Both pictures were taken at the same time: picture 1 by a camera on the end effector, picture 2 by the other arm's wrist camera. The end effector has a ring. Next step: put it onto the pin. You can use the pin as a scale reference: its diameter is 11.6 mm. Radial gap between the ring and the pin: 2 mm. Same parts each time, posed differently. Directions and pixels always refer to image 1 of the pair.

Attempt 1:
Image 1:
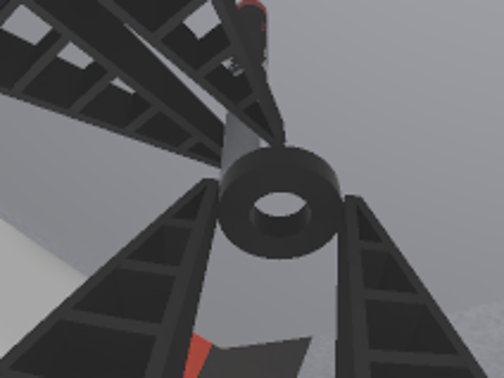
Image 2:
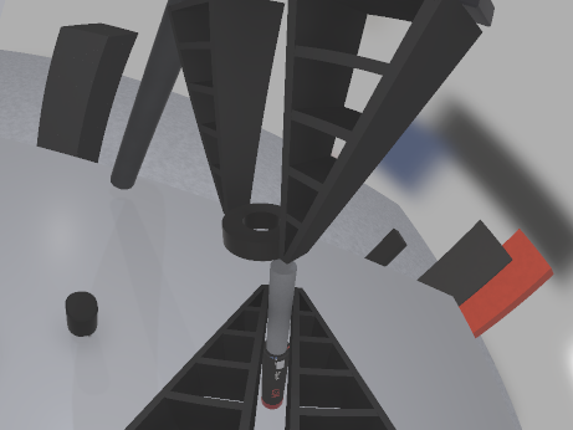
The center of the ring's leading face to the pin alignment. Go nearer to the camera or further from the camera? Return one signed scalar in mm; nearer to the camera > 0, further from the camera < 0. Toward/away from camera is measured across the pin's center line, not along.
-2.8
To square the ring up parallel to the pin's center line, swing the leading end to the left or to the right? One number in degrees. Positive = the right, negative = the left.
0
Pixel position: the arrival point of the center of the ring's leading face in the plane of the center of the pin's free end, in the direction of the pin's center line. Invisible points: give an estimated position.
[279, 172]

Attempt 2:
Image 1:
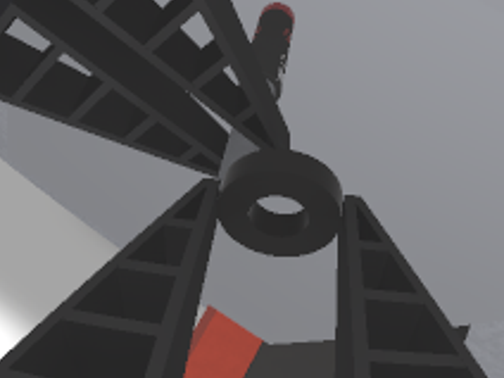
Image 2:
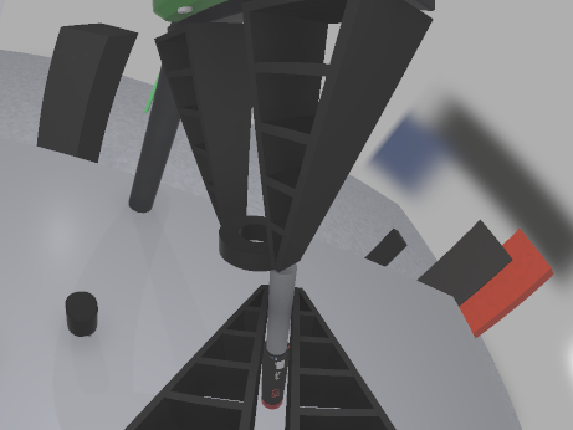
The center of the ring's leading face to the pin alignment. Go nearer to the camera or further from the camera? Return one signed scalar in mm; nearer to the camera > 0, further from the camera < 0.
-6.0
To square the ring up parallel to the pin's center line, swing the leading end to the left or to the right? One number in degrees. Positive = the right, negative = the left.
0
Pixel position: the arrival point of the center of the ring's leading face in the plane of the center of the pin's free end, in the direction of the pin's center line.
[283, 186]
